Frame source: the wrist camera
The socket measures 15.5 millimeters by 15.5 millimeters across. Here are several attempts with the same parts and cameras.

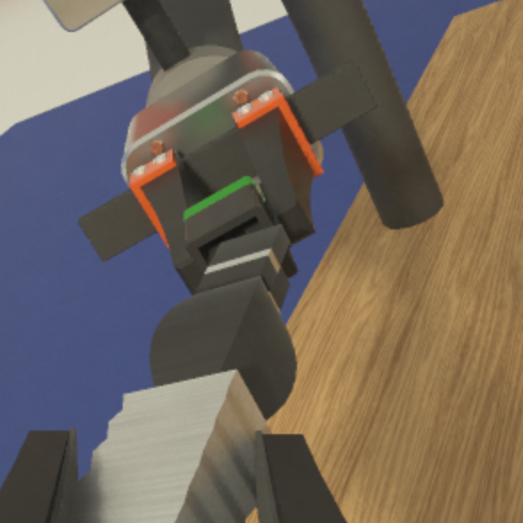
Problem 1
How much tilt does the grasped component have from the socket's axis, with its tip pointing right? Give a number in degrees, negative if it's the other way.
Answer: 21
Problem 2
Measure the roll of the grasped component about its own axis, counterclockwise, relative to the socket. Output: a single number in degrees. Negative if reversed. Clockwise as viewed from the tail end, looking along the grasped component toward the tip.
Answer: -4
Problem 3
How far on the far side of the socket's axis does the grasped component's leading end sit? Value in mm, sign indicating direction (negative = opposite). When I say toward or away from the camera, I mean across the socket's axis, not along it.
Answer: -1
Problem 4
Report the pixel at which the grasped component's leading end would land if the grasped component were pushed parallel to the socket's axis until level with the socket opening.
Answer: (261, 248)

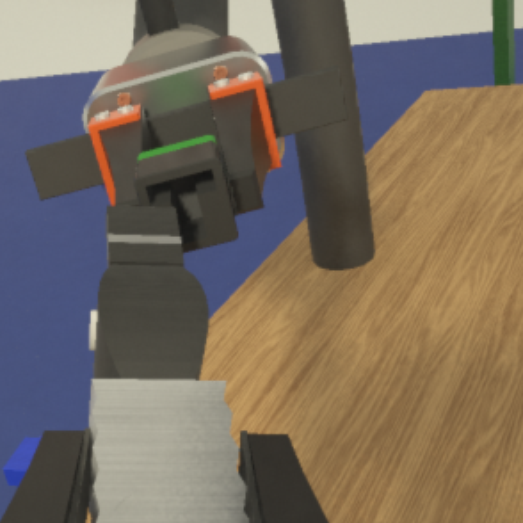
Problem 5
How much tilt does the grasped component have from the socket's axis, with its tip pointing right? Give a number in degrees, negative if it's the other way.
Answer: -5
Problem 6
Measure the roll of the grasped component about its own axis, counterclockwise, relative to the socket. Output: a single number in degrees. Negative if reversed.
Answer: -20
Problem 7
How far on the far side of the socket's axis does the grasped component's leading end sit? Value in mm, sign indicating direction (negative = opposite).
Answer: 4
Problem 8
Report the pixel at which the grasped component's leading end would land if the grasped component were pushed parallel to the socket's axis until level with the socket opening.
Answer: (139, 226)

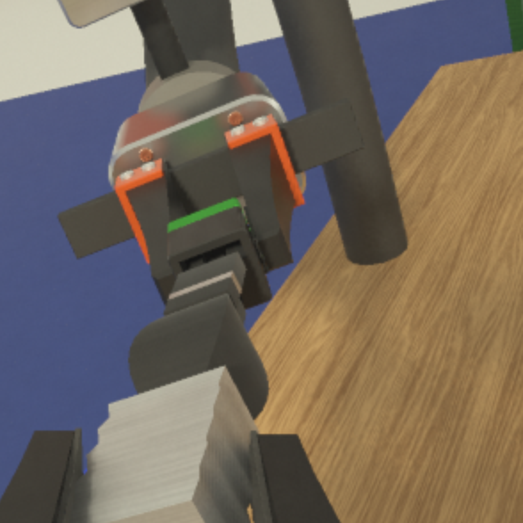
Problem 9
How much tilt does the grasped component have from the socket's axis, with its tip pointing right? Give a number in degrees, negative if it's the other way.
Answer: 11
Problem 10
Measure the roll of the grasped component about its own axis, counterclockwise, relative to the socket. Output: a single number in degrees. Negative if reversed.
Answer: 4
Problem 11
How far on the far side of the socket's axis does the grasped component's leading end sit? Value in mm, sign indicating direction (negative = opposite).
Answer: 0
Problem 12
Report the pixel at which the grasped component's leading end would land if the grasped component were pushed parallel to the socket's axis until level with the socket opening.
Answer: (220, 278)

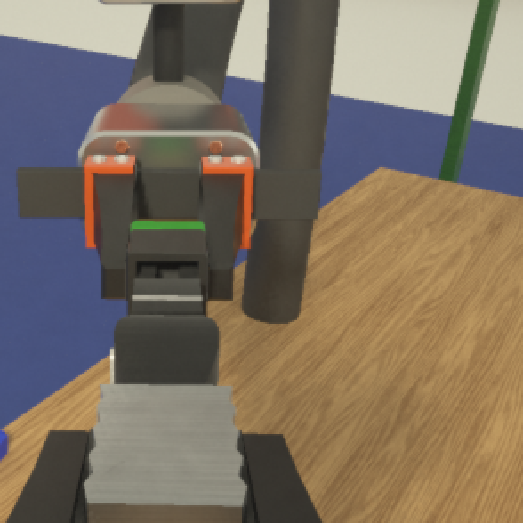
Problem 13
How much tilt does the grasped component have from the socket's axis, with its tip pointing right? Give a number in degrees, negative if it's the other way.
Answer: 0
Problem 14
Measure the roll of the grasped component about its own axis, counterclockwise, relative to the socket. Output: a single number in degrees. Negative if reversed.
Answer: 0
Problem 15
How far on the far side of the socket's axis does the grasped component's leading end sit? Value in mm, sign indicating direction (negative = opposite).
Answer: 0
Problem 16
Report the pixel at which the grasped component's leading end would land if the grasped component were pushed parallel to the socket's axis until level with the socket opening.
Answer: (167, 290)

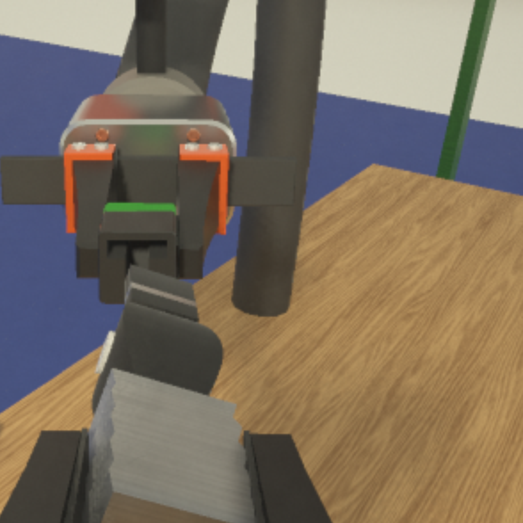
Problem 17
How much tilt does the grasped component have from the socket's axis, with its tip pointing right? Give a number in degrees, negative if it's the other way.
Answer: -3
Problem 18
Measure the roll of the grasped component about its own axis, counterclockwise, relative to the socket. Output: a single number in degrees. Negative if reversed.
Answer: -19
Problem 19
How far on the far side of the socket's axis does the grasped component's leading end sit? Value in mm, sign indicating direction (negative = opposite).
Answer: 0
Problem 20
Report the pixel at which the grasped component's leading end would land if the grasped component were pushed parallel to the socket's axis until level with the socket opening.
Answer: (152, 271)

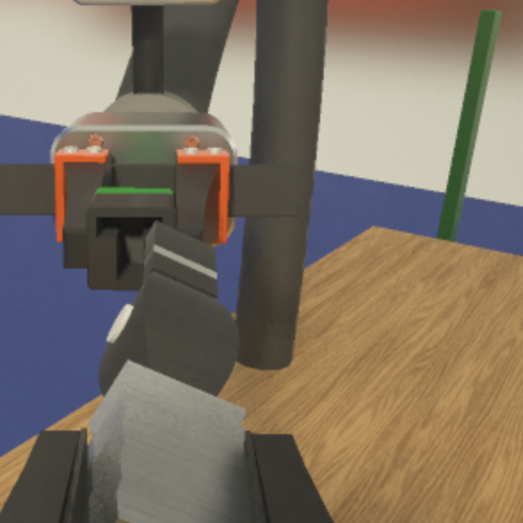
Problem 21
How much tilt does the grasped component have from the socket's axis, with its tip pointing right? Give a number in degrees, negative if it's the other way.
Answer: 1
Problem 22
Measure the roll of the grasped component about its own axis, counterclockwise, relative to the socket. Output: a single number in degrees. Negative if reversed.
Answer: -27
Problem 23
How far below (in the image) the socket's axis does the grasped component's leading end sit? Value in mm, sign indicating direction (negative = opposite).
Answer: 1
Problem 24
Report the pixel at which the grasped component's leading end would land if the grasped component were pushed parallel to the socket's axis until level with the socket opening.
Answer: (170, 254)

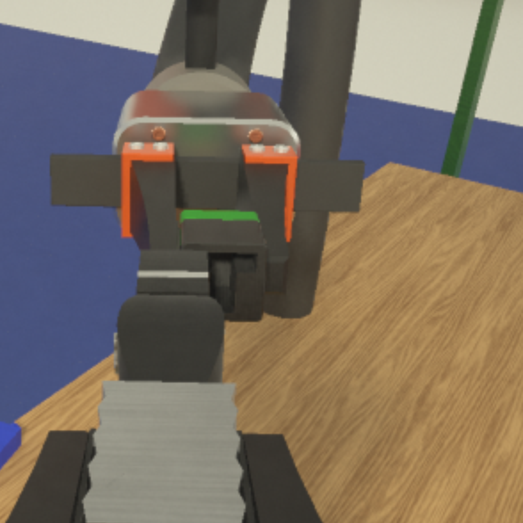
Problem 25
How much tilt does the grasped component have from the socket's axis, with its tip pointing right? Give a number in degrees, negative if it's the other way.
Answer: 2
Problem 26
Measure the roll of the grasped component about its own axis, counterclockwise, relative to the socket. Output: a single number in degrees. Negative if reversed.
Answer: 1
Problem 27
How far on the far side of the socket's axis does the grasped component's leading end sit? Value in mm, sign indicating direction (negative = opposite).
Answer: -4
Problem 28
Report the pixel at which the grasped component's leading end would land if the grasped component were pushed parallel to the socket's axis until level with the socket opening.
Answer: (173, 272)

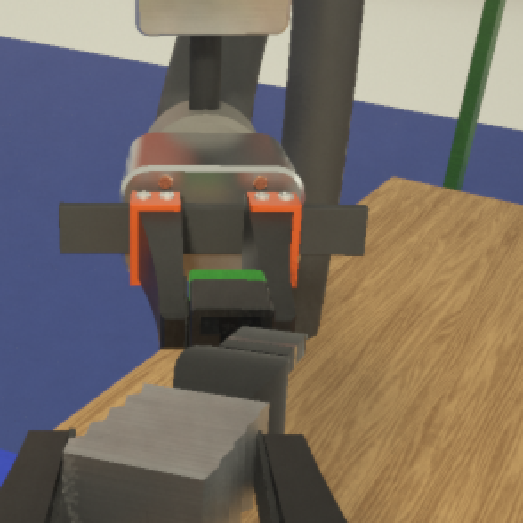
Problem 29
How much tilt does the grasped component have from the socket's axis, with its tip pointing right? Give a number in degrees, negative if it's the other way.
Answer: 17
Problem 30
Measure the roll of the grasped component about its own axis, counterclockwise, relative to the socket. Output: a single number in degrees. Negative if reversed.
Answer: 0
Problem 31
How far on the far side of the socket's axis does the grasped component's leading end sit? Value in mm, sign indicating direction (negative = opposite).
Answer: 3
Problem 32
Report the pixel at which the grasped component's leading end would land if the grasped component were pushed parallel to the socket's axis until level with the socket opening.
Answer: (269, 347)
